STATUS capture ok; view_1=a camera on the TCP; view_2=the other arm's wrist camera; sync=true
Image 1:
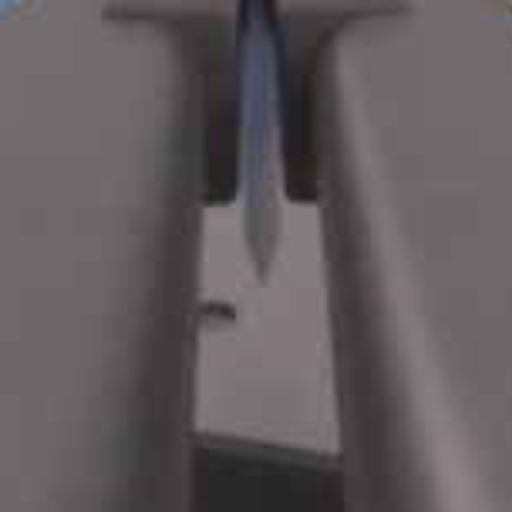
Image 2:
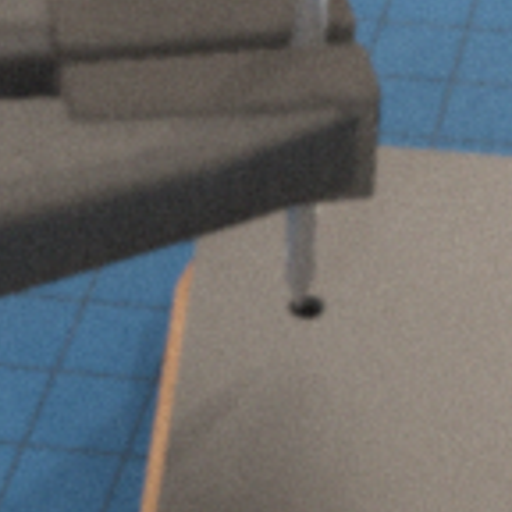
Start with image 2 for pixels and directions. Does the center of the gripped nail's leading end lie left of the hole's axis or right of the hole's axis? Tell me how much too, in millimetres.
1.0 mm left
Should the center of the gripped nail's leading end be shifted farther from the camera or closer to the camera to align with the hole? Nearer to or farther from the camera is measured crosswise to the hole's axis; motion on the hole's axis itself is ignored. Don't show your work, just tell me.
farther
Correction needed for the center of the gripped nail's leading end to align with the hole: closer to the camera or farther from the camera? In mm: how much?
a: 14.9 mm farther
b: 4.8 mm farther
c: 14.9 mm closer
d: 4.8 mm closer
b
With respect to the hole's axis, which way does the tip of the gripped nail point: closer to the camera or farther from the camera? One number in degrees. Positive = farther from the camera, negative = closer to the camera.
0.0
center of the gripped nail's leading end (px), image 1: (263,284)
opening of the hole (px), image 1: (213,315)
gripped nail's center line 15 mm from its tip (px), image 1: (259,129)
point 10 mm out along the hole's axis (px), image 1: (210,216)
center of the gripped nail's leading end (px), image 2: (298,306)
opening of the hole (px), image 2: (306,306)
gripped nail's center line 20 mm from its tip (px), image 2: (303,171)
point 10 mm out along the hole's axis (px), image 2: (309,243)
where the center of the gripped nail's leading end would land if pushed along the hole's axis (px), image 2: (296,335)
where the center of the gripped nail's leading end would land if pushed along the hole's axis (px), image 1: (264,329)
